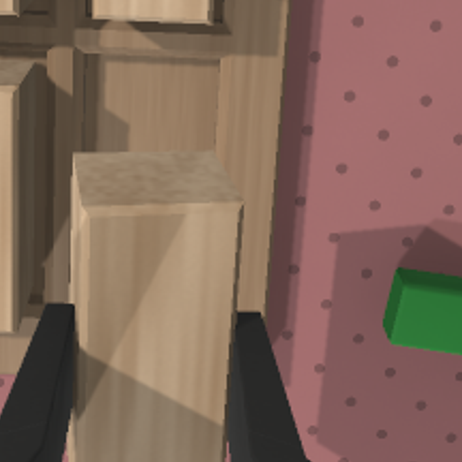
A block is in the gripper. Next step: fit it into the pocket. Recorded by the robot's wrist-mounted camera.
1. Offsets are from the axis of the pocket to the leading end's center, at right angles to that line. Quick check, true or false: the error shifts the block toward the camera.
False
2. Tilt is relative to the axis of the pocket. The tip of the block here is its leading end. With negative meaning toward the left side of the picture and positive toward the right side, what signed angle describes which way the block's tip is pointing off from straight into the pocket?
-10.4°
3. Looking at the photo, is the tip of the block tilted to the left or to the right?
To the left.
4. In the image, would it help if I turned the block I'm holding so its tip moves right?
Yes
